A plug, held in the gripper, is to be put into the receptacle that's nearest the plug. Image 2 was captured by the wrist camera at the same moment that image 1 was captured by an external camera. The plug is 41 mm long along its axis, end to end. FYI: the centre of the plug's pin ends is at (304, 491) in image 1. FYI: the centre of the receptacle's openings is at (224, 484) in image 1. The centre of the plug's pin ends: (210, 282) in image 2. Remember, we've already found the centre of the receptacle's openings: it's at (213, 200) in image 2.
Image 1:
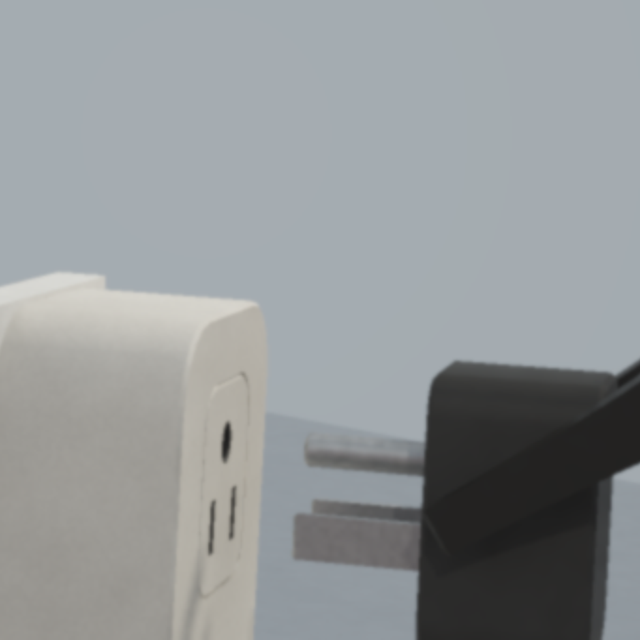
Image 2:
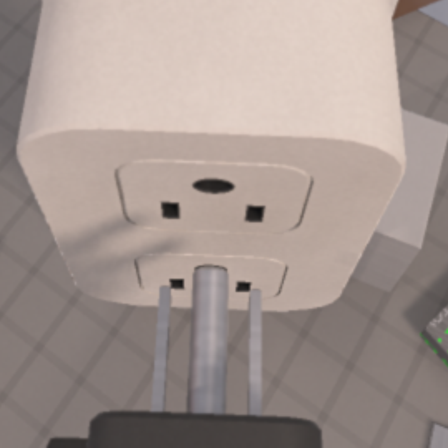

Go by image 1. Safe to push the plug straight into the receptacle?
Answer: Yes. It's lined up and straight, so guide it straight in.
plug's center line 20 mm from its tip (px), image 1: (447, 504)
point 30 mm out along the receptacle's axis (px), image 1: (436, 503)
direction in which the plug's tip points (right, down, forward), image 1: [-0.97, -0.06, 0.23]
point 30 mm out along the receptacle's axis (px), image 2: (204, 436)
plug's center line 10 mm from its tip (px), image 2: (207, 361)
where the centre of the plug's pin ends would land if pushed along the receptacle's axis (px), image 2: (213, 200)
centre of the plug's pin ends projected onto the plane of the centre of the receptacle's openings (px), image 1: (224, 483)

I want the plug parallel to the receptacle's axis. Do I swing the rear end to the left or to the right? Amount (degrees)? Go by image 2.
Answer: 0°
